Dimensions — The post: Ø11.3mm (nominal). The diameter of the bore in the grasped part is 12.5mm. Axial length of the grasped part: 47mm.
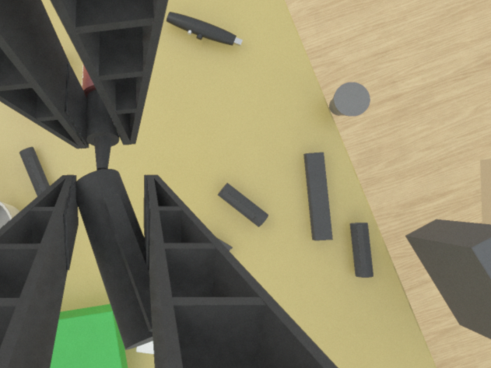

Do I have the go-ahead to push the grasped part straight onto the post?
Not yet. Swing the grasped part's tail end 19.7° to the left, pivoting on its leading end. Move the grasped part 1.8 mm to the right. Then push it straight on.

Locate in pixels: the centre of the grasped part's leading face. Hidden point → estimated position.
(95, 181)

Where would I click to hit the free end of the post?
(102, 169)

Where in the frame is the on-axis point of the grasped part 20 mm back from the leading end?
(118, 242)

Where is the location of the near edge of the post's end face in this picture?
(102, 167)

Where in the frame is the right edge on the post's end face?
(107, 170)

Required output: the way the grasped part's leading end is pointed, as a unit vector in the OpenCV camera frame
[-0.34, -0.84, 0.42]

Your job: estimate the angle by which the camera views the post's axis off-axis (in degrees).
65.4

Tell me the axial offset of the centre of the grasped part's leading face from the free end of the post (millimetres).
3.7

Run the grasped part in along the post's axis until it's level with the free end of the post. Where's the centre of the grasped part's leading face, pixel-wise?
(96, 169)
